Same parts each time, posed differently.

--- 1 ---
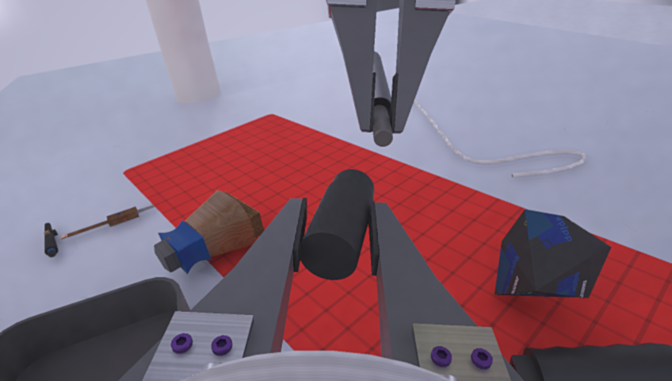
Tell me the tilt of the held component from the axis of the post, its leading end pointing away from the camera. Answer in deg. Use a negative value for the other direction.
+3

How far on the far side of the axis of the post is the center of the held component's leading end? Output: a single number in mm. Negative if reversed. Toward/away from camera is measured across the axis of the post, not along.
+5.2

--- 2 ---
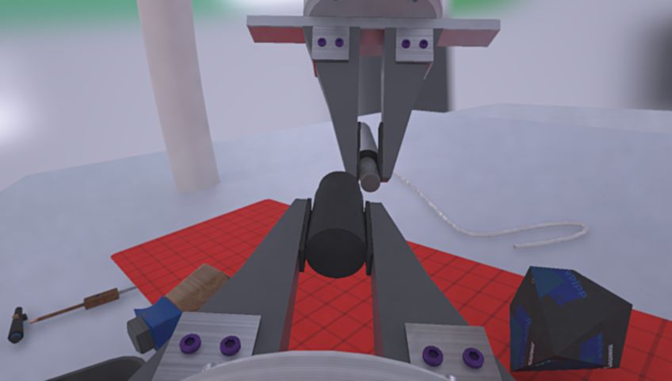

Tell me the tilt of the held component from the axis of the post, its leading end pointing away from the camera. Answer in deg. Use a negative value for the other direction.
-10

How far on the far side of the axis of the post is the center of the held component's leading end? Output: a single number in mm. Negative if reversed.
-2.6

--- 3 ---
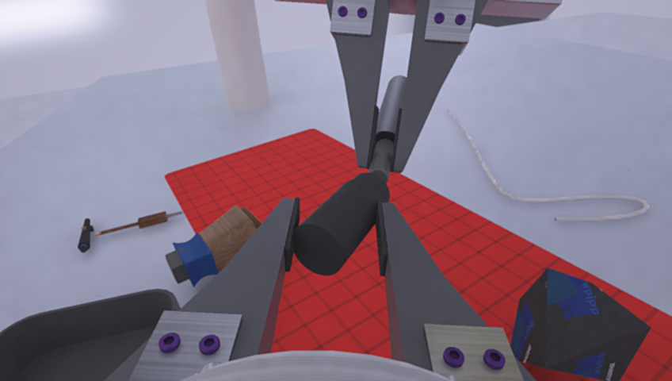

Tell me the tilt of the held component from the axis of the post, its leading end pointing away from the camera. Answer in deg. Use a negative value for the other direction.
0

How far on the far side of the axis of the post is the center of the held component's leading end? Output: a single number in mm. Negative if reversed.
+0.6

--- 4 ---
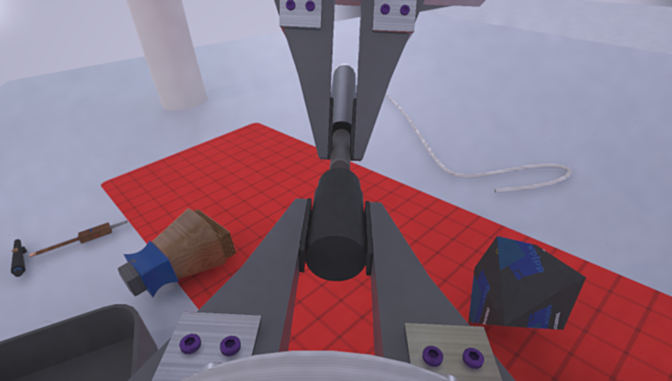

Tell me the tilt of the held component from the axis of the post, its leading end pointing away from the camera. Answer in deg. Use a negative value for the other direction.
0

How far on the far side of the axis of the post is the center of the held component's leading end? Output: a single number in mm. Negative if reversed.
0.0

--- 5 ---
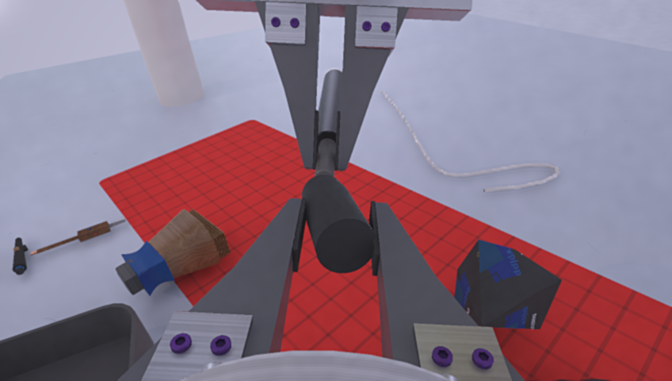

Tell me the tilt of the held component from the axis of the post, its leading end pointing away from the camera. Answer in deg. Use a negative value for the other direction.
+14

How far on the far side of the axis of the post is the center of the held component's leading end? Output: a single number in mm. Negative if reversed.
-4.9

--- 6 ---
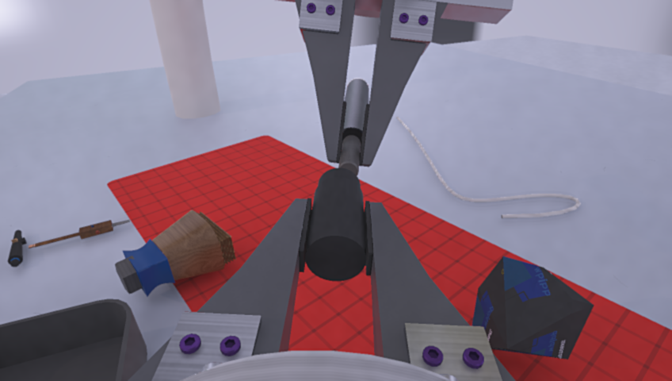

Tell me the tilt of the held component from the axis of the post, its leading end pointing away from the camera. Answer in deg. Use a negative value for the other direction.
-3

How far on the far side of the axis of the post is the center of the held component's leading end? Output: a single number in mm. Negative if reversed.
+0.7

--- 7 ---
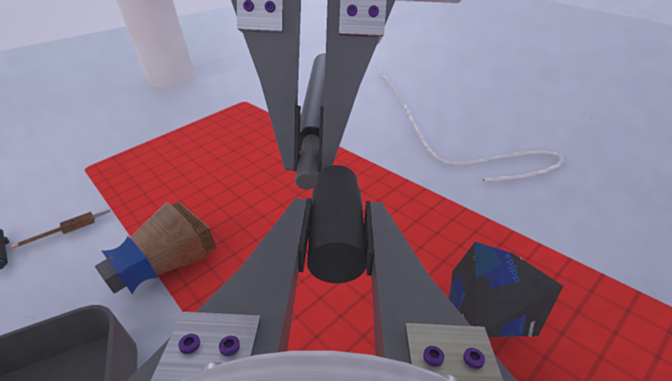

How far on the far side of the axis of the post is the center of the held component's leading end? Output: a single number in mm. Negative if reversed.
-4.2

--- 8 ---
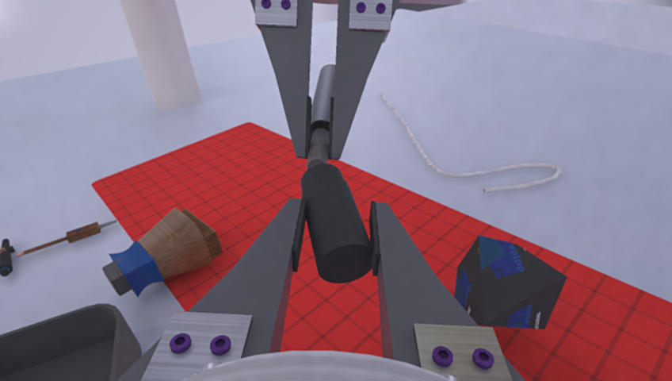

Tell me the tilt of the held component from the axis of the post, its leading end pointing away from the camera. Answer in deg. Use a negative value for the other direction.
-6

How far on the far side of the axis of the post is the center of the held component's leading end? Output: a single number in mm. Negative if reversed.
-2.3
